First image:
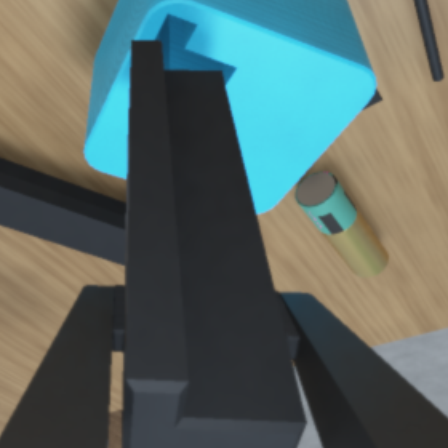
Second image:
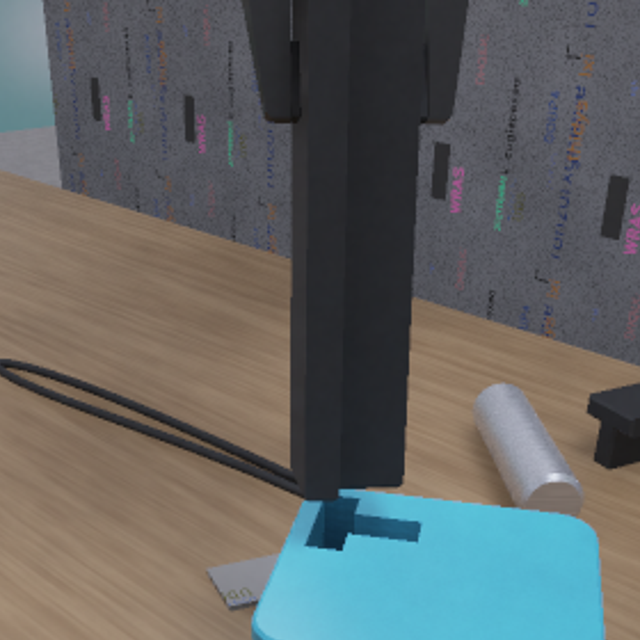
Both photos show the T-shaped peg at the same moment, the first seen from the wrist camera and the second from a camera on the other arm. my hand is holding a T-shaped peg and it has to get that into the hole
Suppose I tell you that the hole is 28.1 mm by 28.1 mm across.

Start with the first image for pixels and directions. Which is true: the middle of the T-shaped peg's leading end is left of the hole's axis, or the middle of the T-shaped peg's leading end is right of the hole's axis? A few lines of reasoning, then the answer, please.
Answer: Leading end at (174, 82), hole at (189, 66)
Gap along the axis ≈ 11.4 mm
Pushed straight in, it lands at (173, 60)
Its miss has a component of 15.5 px left
Scale that way ≈ 3.23 px/mm
Offset = 15.5 / 3.23 = 4.8 mm
Answer: Left
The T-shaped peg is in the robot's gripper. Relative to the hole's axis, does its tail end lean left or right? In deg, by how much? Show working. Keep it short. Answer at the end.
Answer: Leading end at (174, 82)
50 mm back along its center line: (184, 178)
If it were straight, that would be at (177, 206)
The difference has a component of 8.1 px right
At about 4.14 px/mm, that's 8.1 / 4.14 = 2.0 mm
Its tail end leans asin(2.0 / 50) = 2° that way, so its leading end points left
Answer: 2° right
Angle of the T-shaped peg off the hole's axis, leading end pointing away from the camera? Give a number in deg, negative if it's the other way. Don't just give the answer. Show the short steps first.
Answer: If it were straight, the T-shaped peg would be seen about 37° from end-on
It's seen about 27° from end-on
Its tail end leans 37 - 27 = 10° closer to the camera, so its leading end points farther from the camera
Answer: 10
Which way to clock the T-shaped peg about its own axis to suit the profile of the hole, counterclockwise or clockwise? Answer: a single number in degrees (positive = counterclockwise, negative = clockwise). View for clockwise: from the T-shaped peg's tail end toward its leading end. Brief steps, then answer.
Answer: Across its leading end, its midline runs from (133, 81) to (215, 83)
Matched to the hole, that would run from (136, 68) to (211, 96)
So it's rolled about 20° counterclockwise
Answer: -20
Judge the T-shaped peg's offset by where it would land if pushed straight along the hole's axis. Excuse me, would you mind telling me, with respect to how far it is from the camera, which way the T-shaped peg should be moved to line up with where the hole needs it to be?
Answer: Farther from the camera
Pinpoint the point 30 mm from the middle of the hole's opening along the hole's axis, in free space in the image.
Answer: (192, 129)
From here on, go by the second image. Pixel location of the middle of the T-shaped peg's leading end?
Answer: (348, 484)
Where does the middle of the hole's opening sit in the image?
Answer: (367, 525)
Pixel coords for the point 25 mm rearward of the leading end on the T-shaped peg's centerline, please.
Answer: (350, 390)
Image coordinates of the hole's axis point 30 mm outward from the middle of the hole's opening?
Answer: (373, 422)
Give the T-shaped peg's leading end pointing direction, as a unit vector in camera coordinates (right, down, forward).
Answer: [-0.01, 0.93, 0.36]
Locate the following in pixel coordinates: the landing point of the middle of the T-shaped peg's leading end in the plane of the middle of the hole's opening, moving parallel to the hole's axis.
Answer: (346, 522)
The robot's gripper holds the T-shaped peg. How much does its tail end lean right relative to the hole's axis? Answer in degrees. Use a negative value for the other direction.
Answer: -1
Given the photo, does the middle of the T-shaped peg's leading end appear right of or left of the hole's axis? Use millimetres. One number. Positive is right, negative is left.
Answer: -5.5
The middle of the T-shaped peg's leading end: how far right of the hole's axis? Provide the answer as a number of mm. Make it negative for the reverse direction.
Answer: -5.5
